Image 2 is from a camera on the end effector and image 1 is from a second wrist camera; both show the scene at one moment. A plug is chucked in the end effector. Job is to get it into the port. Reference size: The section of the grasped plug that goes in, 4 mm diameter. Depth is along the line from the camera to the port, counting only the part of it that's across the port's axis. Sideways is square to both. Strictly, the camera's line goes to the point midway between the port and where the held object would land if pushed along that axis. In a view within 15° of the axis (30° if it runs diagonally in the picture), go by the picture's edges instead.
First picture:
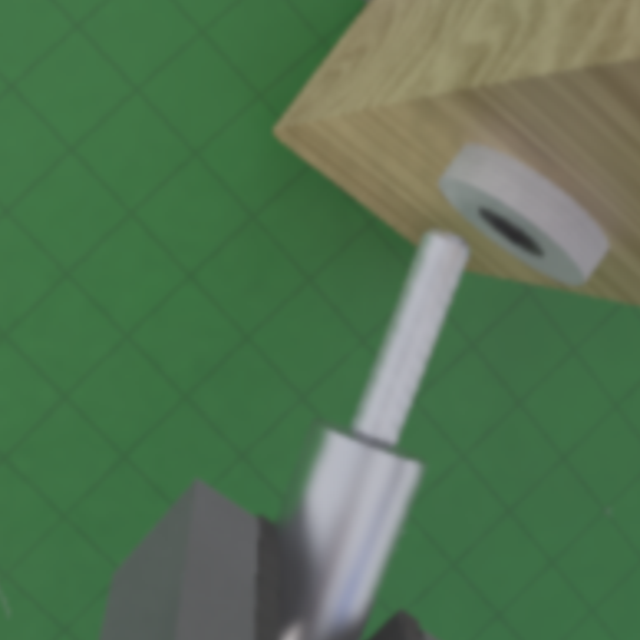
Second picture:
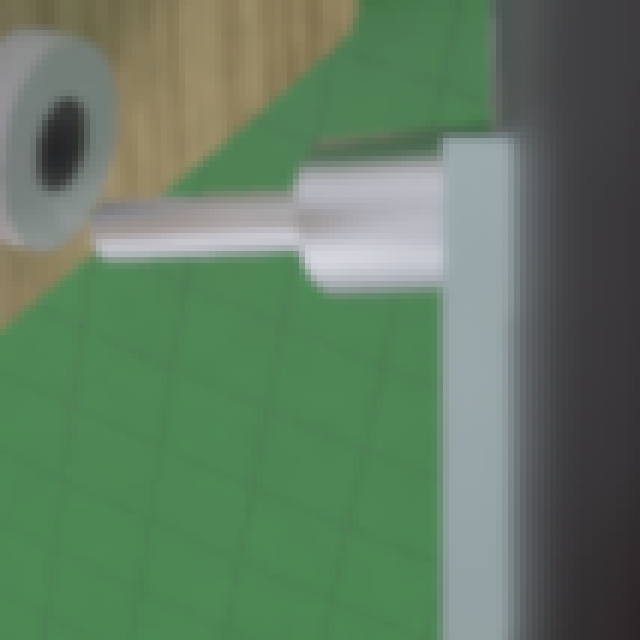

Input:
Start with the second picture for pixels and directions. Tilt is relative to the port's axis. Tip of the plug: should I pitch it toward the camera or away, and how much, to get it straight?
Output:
Toward, 8°

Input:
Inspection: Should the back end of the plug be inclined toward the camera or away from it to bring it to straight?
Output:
The back end should be inclined 8° away from the camera.

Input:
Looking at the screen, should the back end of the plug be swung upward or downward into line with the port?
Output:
downward

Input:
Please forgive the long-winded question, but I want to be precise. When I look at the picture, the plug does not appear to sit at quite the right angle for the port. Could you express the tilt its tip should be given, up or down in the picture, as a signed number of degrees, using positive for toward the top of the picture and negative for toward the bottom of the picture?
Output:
+14°

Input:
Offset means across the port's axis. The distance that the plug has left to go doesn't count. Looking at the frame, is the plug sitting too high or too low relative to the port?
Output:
Too low

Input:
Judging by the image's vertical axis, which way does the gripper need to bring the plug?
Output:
Up
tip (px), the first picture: (449, 235)
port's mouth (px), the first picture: (511, 232)
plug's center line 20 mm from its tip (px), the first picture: (362, 463)
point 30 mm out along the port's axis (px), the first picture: (304, 521)
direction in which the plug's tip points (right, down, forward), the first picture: [0.35, -0.91, -0.21]
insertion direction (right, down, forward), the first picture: [0.58, -0.81, -0.10]
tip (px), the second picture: (102, 231)
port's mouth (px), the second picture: (61, 144)
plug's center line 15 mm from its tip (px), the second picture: (295, 220)
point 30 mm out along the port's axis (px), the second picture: (476, 230)
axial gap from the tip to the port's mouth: 4 mm
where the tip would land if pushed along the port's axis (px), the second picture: (51, 218)
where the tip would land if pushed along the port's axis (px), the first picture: (477, 197)
